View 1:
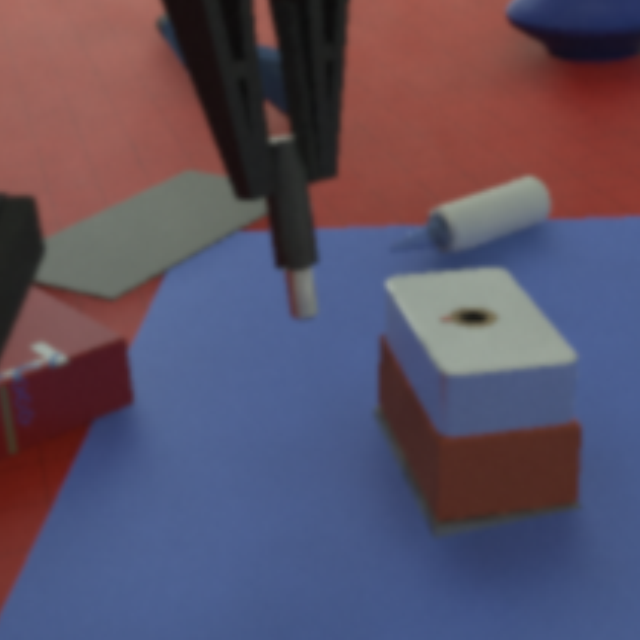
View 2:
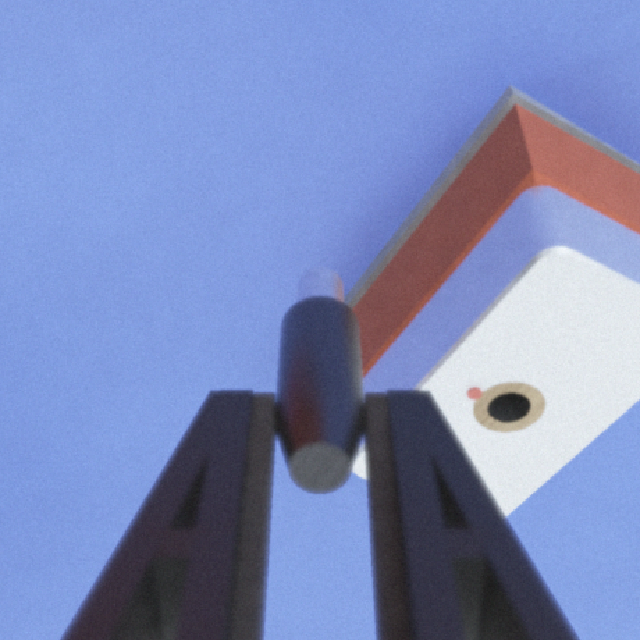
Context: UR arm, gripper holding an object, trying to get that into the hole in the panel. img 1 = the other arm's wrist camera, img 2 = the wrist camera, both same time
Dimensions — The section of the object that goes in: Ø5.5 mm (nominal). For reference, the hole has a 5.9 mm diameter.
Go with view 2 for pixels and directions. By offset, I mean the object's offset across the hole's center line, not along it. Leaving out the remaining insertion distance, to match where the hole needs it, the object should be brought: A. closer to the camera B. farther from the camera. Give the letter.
B

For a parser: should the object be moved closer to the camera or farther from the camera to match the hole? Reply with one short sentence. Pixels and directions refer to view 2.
It should be moved farther from the camera.

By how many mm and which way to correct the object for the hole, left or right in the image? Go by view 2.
22.1 mm right

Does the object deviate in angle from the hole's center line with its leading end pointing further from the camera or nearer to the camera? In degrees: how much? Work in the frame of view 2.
further, 11°

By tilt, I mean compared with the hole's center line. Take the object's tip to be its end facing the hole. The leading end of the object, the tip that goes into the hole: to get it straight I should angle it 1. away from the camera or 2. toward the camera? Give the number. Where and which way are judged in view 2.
2

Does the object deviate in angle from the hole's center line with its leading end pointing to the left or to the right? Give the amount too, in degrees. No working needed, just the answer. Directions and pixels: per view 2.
left, 2°

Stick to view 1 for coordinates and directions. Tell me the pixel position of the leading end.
(305, 318)

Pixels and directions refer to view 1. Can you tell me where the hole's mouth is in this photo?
(473, 317)

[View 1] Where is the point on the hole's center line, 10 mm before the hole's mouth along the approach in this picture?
(475, 270)

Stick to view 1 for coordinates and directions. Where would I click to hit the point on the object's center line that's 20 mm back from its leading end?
(290, 219)

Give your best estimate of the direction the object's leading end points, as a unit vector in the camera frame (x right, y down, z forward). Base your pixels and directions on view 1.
[0.12, 0.98, 0.18]

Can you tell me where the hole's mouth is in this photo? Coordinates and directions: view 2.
(509, 407)

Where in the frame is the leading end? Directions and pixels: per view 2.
(320, 284)

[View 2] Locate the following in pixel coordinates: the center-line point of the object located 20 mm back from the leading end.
(320, 374)

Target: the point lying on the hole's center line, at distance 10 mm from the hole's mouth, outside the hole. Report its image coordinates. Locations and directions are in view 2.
(519, 464)

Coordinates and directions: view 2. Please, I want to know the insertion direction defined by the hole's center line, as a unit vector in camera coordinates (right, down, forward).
[0.00, -0.70, 0.72]

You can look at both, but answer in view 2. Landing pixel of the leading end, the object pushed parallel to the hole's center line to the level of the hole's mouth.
(320, 281)

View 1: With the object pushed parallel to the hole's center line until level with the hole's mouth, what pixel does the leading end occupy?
(305, 320)
